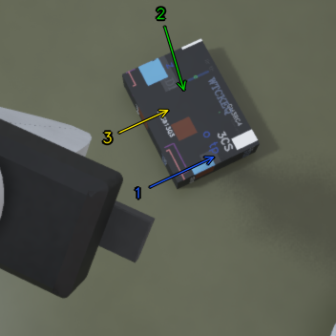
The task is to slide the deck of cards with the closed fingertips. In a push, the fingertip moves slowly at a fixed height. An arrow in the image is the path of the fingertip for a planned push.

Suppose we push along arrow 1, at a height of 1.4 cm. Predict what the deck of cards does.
It slides, and turns counterclockwise by about 30° (seen from above).

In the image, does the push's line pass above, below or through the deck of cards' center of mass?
Below it

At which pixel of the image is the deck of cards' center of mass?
(189, 113)

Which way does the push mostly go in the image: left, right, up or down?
right

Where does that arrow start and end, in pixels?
From (149, 187) to (213, 157)
